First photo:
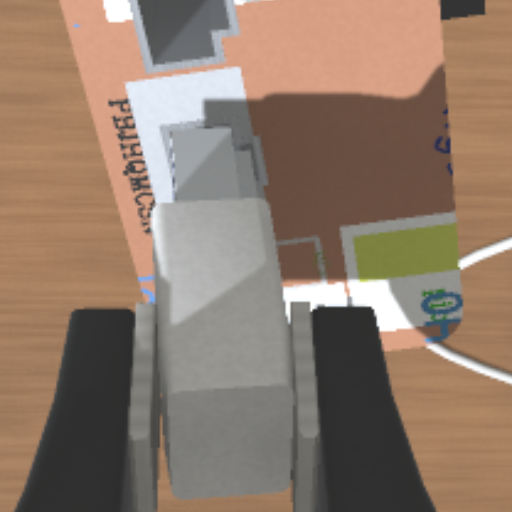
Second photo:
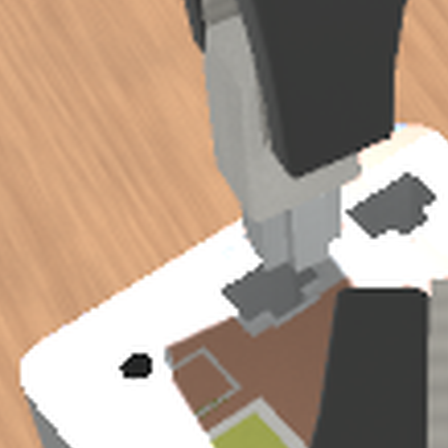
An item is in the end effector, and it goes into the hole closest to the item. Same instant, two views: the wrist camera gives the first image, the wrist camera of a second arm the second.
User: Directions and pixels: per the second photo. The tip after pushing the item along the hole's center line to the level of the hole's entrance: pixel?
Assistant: [297, 265]

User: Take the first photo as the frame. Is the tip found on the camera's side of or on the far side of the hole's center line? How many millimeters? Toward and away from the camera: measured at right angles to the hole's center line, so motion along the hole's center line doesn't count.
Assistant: 5 mm to the camera's side

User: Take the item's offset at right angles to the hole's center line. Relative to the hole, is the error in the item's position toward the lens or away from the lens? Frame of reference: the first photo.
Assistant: Toward the lens

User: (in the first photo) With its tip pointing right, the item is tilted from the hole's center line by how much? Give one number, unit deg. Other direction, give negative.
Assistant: -4

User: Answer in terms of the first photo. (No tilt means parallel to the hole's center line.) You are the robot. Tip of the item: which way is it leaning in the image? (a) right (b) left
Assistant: b

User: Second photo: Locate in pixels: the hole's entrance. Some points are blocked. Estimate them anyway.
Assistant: [269, 283]

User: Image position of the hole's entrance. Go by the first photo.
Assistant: [208, 167]

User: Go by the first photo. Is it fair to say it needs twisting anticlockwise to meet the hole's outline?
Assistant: Yes

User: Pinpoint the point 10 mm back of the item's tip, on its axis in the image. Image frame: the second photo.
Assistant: [290, 193]

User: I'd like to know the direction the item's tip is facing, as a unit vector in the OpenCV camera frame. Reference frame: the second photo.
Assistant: [-0.05, 0.61, 0.79]

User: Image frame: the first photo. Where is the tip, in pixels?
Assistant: [201, 168]

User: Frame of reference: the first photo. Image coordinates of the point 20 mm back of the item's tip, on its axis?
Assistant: [214, 288]

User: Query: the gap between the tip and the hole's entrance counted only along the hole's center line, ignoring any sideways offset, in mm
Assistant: 6

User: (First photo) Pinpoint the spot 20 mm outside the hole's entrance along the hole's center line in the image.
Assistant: [208, 282]

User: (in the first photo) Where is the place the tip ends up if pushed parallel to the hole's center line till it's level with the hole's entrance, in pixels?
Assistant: [201, 135]

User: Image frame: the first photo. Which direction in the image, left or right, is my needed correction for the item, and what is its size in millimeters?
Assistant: Right, 1 mm

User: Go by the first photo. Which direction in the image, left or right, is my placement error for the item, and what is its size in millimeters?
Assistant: Left, 1 mm

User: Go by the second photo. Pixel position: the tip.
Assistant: [293, 237]

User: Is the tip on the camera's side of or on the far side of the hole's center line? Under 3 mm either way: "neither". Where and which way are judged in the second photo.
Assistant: neither

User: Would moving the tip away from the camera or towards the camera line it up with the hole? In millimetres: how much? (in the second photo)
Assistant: 2 mm towards
